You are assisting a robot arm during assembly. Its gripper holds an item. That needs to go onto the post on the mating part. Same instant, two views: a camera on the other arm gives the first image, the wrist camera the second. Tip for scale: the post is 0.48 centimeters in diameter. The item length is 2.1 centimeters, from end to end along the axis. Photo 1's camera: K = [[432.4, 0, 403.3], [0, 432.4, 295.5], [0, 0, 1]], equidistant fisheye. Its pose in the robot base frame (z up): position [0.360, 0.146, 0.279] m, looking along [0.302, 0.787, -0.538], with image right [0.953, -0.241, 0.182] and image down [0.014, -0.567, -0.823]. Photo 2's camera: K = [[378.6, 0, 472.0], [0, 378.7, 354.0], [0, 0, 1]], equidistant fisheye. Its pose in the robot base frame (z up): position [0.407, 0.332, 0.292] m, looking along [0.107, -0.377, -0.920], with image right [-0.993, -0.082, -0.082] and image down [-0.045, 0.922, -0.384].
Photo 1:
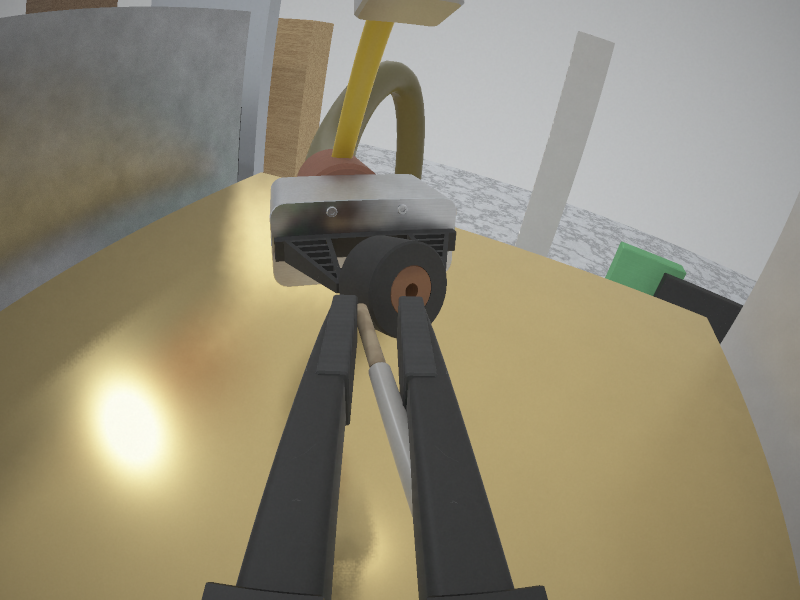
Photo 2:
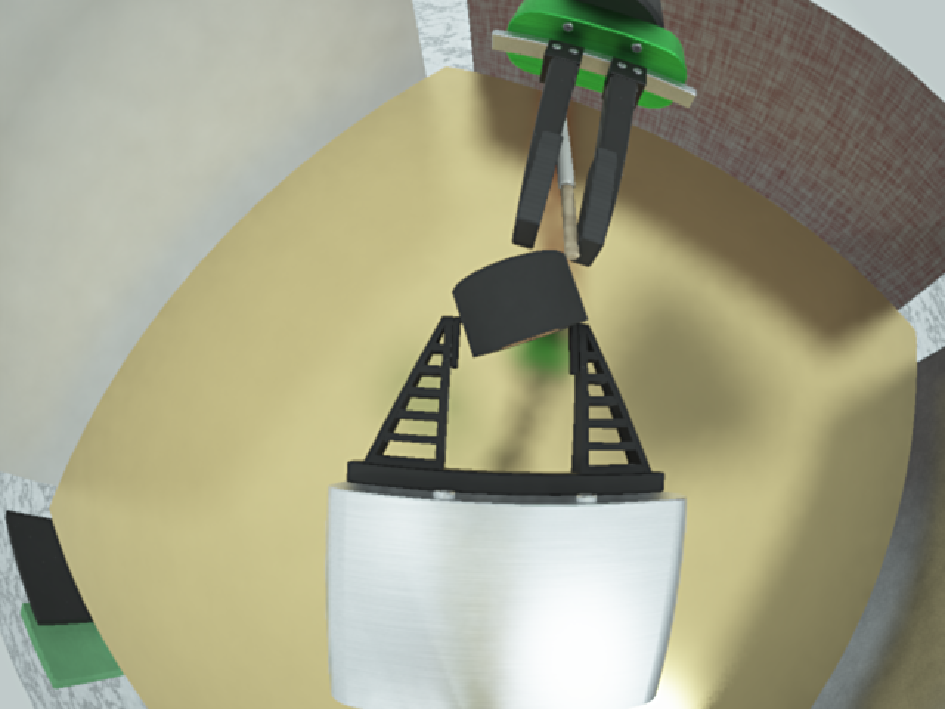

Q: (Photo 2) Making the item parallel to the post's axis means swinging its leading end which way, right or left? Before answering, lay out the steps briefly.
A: Leading end at [508, 272]
20 mm back along its center line: [529, 336]
If it were straight, that would be at [505, 334]
The difference has a component of 23.1 px right
At about 3.49 px/mm, that's 23.1 / 3.49 = 6.6 mm
Its tail end leans asin(6.6 / 20) = 19° that way, so its leading end points left
=> right
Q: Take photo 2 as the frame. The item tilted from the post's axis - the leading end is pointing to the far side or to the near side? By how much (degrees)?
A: near side, 20 degrees
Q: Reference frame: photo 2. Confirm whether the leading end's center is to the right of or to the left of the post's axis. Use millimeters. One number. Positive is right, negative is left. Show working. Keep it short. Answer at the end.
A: Leading end at [508, 272], post at [572, 257]
Gap along the axis ≈ 8.2 mm
Pushed straight on, it lands at [509, 250]
Its miss has a component of 63.1 px left
Scale that way ≈ 3.2 px/mm
Offset = 63.1 / 3.2 = 19.7 mm
=> -19.7
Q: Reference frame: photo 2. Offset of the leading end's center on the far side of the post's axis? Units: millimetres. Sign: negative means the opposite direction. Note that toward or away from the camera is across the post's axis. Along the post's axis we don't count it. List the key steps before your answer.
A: Photo 2: leading end at [508, 272], post at [572, 257]
Photo 1: leading end at [411, 291], post at [359, 308]
Let g be the gap along the axis, d the offset away from photo 2's camera, and s the offset to the right in photo 2
s ≈ -19.7 mm
In photo 2 it looks 3.7 mm out along the axis: 0.83 g + 0.56 d + 0.05 s = 3.7
In photo 1 it looks 0.4 mm out along the axis: 0.57 g - 0.74 d + 0.35 s = 0.4
Solving: g = 8.1 mm, d = -3.6 mm
=> -3.6
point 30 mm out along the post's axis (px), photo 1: [347, 266]
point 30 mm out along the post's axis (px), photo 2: [575, 346]
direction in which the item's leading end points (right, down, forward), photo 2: [-0.31, -0.95, 0.04]
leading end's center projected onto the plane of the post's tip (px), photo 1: [418, 303]
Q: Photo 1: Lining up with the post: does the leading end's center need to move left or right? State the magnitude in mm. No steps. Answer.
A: left, 18.6 mm
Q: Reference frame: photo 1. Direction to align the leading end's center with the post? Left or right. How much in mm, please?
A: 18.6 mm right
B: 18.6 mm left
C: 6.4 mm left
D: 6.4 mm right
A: B
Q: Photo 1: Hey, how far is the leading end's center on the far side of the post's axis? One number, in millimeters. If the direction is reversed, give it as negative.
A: +7.4
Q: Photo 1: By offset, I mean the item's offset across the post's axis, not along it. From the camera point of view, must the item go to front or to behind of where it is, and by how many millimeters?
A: To front, 7.4 mm
